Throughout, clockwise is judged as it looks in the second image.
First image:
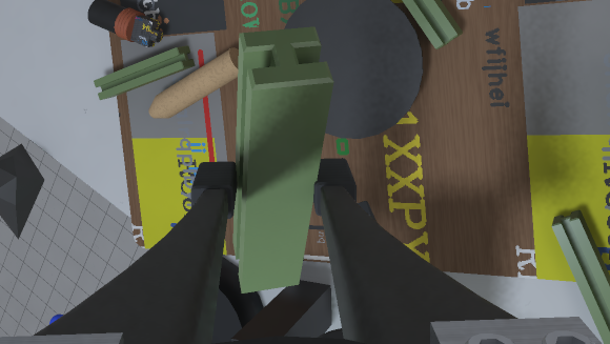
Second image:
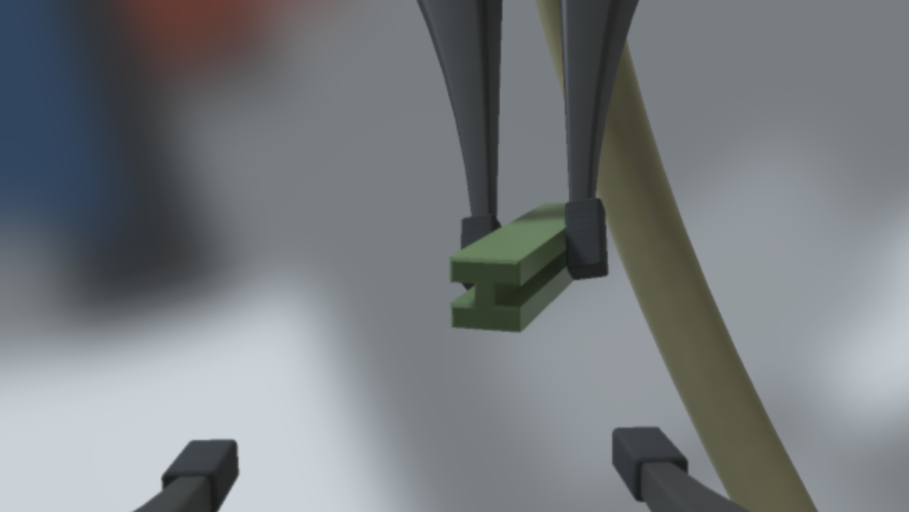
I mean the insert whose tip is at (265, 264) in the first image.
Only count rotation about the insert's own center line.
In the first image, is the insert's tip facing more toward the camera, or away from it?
away
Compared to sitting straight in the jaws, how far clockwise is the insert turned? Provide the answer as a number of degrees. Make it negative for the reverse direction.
9
